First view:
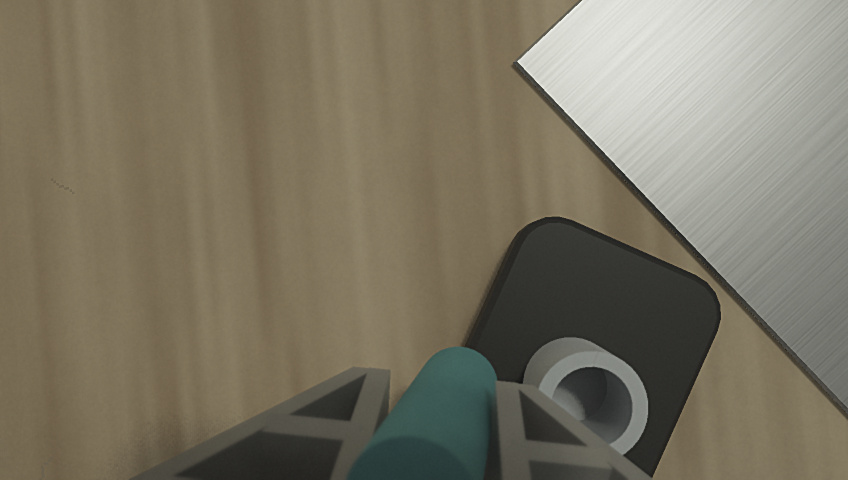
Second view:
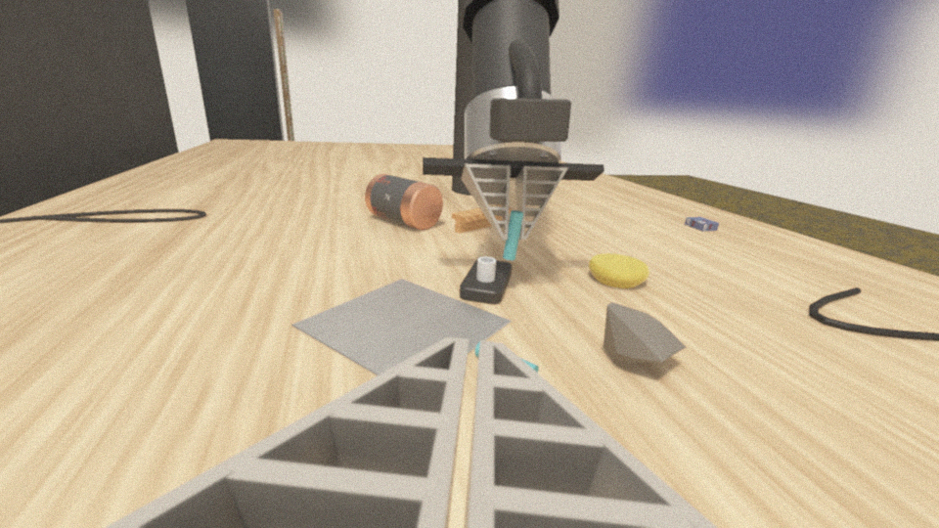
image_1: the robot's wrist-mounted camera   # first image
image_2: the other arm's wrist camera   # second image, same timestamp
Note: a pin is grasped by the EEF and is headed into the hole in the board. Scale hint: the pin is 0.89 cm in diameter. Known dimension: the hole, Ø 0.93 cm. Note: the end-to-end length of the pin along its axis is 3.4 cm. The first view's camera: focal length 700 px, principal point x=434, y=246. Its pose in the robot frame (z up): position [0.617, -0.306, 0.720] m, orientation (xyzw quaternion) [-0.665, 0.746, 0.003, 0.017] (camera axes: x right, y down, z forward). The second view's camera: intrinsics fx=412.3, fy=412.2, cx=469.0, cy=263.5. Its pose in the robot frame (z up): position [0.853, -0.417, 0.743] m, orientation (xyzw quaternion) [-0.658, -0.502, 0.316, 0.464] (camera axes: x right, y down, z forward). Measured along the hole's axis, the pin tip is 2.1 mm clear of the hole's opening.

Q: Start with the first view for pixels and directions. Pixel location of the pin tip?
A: x=458, y=385
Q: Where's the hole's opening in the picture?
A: x=591, y=407
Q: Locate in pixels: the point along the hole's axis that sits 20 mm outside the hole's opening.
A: x=637, y=456
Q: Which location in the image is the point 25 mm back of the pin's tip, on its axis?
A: x=427, y=459
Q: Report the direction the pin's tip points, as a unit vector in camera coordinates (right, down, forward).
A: [0.13, -0.03, 0.99]
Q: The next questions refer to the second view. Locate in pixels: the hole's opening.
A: x=486, y=260
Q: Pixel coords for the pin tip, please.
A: x=509, y=258
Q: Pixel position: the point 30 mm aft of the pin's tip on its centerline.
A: x=516, y=216
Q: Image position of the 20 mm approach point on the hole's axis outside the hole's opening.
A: x=488, y=233
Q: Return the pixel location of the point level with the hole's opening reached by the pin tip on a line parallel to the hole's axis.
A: x=508, y=261
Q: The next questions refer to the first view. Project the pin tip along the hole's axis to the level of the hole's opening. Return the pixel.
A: x=458, y=382
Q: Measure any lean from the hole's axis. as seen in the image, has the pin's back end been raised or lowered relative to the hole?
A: it's been lowered.
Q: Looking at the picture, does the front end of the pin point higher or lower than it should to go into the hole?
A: higher
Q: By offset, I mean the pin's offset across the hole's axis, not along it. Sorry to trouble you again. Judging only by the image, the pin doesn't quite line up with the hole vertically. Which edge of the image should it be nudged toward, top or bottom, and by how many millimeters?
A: Bottom, 2.7 mm
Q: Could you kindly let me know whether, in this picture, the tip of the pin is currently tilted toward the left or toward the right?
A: The tip is tilted toward the right.
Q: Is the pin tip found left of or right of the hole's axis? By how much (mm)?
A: Left, 15.2 mm
